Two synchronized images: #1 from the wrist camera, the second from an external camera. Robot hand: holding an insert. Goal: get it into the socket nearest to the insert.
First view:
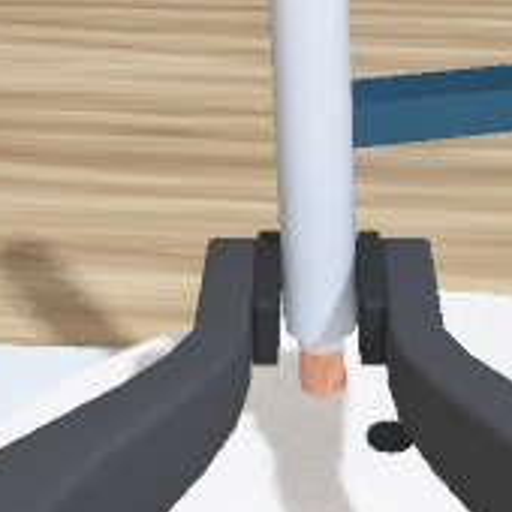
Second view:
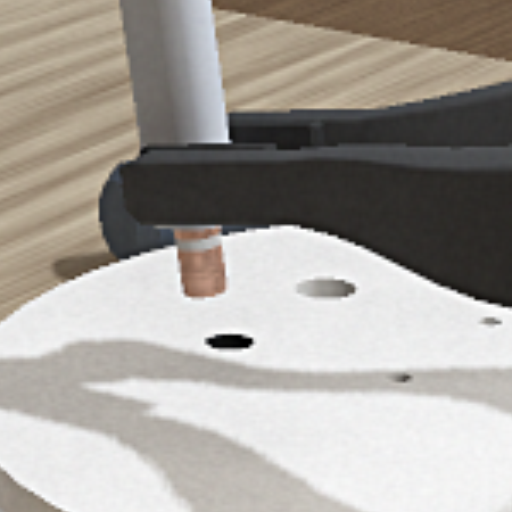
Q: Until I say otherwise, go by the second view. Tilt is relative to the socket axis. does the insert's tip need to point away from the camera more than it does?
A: yes
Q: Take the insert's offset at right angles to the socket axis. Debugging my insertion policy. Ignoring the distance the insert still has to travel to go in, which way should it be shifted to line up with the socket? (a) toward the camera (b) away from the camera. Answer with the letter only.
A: b
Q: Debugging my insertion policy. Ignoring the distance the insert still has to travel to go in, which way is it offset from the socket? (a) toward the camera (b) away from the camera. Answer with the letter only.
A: a
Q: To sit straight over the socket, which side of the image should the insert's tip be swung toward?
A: Left
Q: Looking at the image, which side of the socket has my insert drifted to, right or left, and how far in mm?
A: Left, 2 mm
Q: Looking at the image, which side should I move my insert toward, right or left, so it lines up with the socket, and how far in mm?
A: Right, 2 mm
